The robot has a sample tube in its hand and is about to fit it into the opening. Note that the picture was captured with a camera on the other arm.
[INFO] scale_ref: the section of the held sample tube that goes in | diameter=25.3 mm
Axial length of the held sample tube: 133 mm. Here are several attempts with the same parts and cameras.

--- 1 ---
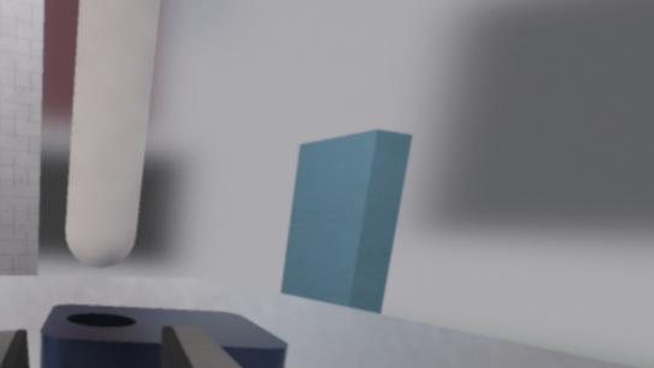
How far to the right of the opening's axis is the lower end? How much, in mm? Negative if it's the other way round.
-2
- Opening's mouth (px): [101, 319]

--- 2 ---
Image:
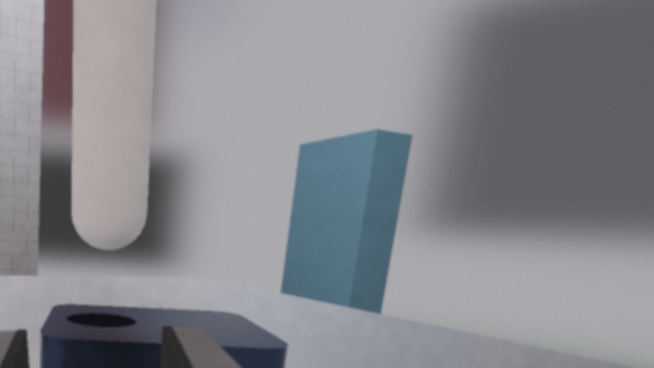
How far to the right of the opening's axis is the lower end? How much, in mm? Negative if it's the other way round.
+1
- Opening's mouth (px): [101, 319]

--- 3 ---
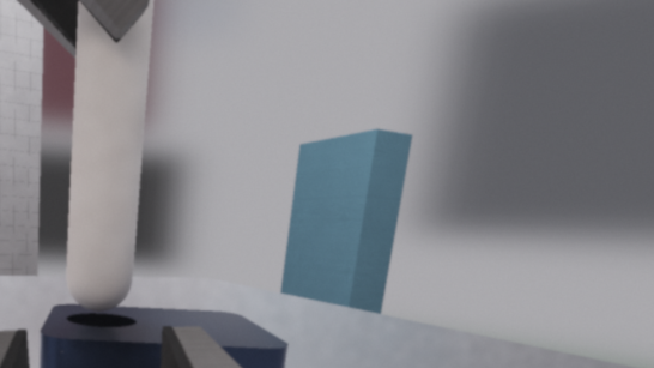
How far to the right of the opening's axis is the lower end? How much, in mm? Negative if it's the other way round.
-2
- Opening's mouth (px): [101, 319]

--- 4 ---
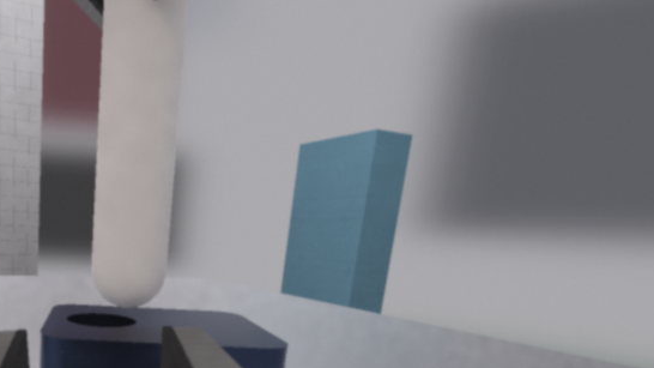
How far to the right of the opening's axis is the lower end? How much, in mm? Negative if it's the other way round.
+9
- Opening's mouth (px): [101, 319]

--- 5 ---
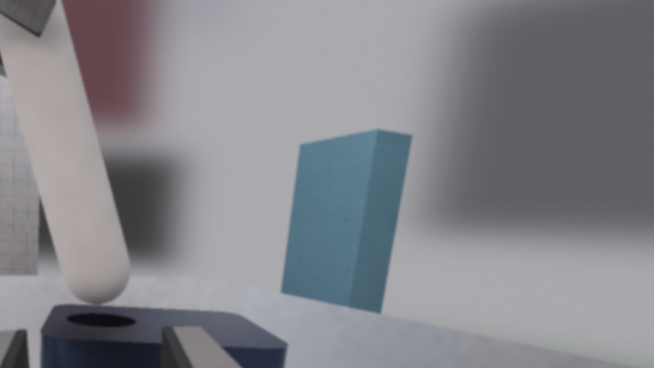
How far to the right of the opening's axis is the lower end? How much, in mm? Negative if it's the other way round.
+1
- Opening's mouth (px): [101, 319]

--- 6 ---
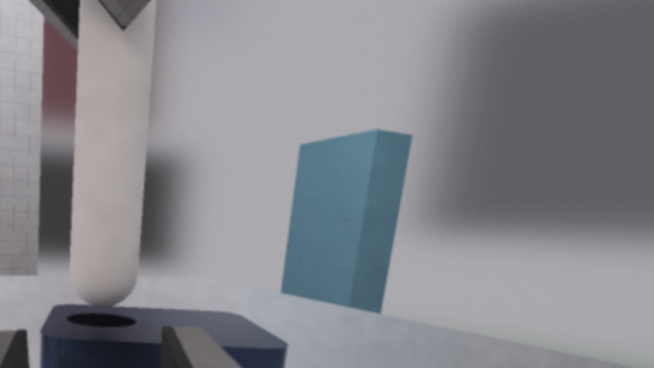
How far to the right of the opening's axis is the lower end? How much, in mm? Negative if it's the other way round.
0
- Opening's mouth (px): [101, 319]

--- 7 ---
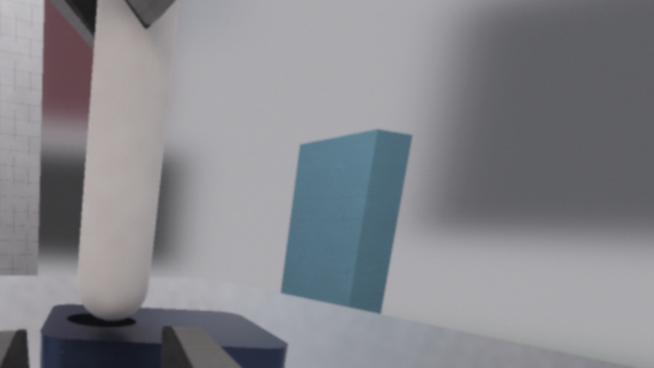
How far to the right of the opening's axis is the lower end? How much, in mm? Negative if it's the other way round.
+3
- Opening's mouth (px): [101, 319]

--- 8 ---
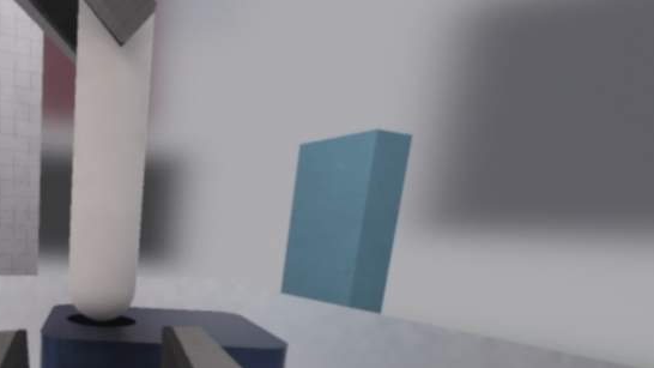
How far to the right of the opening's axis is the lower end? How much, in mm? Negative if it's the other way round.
0
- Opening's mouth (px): [101, 319]
